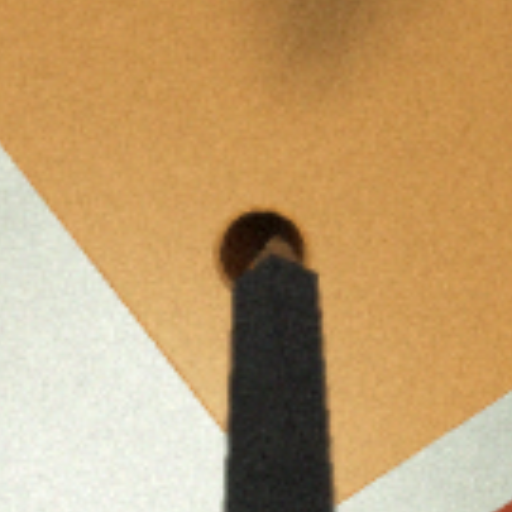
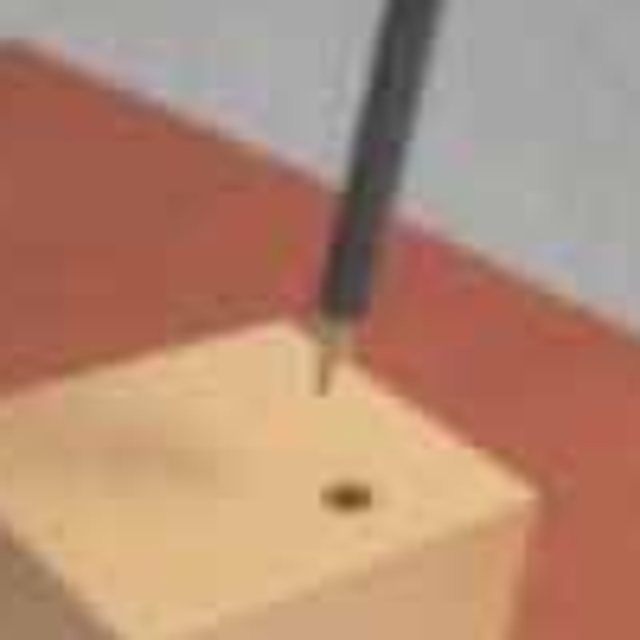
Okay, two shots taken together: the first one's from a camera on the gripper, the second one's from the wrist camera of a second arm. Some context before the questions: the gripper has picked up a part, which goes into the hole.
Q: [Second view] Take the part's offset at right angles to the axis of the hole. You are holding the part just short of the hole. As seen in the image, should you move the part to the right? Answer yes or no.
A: Yes
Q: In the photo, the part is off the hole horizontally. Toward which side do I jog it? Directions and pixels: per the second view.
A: The right side
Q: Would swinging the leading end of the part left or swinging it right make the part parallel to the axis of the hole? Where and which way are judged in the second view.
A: Right
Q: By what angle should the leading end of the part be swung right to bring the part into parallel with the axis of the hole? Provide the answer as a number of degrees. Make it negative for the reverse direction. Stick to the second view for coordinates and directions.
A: 6
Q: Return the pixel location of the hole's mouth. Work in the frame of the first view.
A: (263, 255)
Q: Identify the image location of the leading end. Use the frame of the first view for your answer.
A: (276, 239)
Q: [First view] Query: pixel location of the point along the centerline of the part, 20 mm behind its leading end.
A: (278, 329)
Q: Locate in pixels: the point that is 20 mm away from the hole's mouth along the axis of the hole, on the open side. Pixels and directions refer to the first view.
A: (266, 313)
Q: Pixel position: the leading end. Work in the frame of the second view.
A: (320, 395)
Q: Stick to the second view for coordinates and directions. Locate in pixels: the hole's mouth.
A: (345, 494)
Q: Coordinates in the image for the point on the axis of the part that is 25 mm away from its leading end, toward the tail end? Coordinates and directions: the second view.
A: (357, 242)
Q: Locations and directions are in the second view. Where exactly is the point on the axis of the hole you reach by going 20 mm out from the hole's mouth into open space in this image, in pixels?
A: (361, 378)
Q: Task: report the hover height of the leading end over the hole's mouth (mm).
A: 16 mm
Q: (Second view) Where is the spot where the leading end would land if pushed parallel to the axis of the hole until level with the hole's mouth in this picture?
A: (307, 488)
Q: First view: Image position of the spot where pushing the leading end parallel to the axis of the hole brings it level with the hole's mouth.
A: (273, 198)
